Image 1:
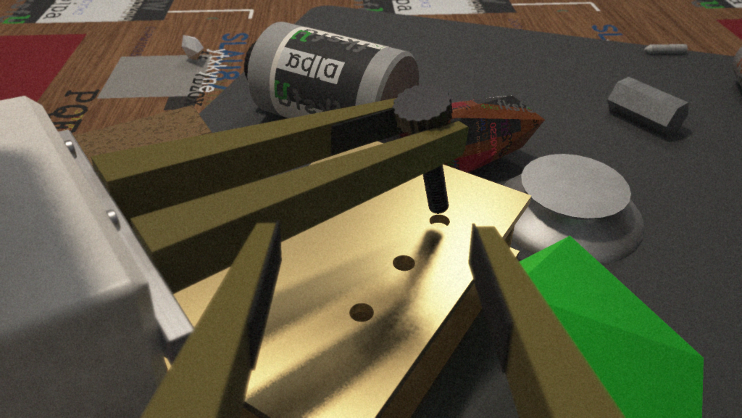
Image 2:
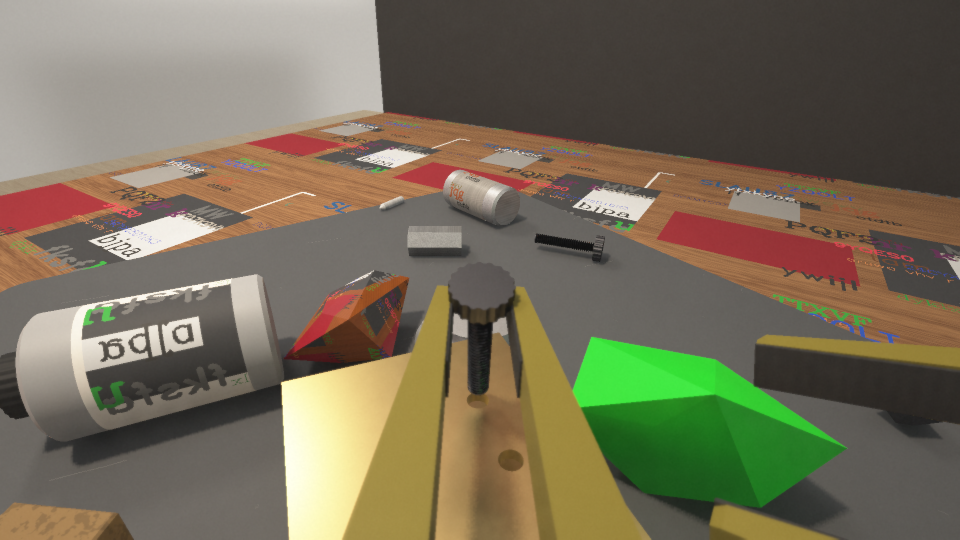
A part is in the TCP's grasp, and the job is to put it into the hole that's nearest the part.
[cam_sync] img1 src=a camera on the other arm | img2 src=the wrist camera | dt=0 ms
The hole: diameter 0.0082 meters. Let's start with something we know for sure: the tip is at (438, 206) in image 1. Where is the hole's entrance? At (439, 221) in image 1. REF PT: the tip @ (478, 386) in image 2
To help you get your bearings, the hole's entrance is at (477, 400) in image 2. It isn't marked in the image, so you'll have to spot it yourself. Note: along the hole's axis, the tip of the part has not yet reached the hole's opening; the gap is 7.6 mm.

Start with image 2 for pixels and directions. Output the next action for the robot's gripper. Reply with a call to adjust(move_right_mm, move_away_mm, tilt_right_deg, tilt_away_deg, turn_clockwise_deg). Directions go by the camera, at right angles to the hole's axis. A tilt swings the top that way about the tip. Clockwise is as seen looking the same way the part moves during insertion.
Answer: adjust(0.0, 1.0, 0, 14, 0)
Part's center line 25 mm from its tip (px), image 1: (431, 160)
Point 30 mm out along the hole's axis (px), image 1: (445, 158)
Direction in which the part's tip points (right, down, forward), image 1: [0.19, 0.66, 0.72]
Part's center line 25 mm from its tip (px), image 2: (479, 342)
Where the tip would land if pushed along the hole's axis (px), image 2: (477, 402)
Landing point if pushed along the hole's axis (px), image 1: (437, 221)
